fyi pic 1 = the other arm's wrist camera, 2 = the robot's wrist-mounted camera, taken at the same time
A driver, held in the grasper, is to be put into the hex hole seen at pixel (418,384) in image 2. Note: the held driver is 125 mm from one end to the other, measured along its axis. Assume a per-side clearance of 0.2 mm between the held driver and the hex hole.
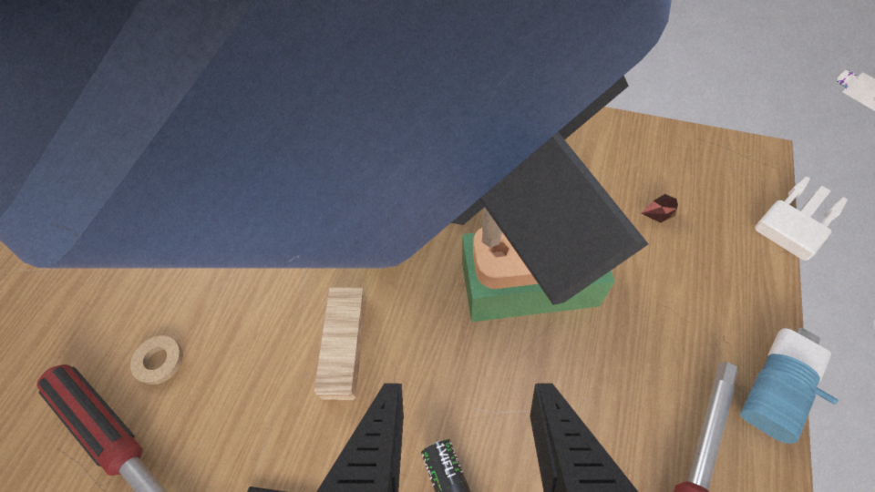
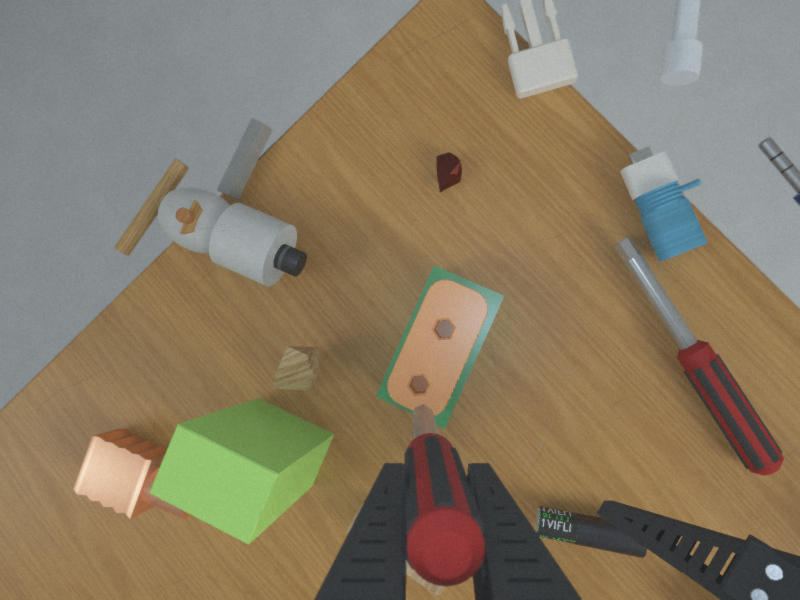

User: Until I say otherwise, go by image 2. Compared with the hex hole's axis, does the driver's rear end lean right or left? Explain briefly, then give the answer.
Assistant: Tip at (422, 413)
50 mm back along its center line: (428, 448)
If it were straight, that would be at (405, 437)
The difference has a component of 22.8 px right
At about 3.08 px/mm, that's 22.8 / 3.08 = 7.4 mm
Its rear end leans asin(7.4 / 50) = 9° that way, so its tip points left
So: right
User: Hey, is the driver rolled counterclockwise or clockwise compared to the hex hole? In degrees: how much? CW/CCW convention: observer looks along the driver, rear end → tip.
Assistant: 16° counterclockwise
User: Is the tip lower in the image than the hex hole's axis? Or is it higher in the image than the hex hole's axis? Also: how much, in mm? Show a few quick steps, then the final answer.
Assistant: Tip at (422, 413), hex hole at (418, 384)
Gap along the axis ≈ 23.0 mm
Pushed straight in, it lands at (428, 406)
Its miss has a component of 21.0 px down in the image
Scale that way ≈ 2.25 px/mm
Offset = 21.0 / 2.25 = 9.3 mm
So: 9.3 mm lower
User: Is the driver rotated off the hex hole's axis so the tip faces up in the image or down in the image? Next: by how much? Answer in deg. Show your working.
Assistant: Tip at (422, 413)
50 mm back along its center line: (428, 448)
If it were straight, that would be at (405, 437)
The difference has a component of 10.7 px down in the image
At about 3.13 px/mm, that's 10.7 / 3.13 = 3.4 mm
Its rear end leans asin(3.4 / 50) = 4° that way, so its tip points up in the image
So: 4° up
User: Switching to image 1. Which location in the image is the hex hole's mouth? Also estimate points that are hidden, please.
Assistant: (499, 248)
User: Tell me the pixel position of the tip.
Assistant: (490, 238)
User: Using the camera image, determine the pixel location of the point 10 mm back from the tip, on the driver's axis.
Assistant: (492, 229)
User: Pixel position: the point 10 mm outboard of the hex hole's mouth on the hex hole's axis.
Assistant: (501, 237)
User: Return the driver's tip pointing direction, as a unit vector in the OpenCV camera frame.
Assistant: [0.02, 0.36, 0.93]
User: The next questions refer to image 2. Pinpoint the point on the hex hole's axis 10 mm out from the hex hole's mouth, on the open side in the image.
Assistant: (416, 387)
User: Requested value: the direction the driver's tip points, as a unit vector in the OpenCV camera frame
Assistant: [0.00, -0.03, 1.00]
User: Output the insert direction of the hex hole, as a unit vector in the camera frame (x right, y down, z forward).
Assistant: [0.15, 0.04, 0.99]
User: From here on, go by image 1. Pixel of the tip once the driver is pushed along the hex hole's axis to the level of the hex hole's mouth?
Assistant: (488, 264)
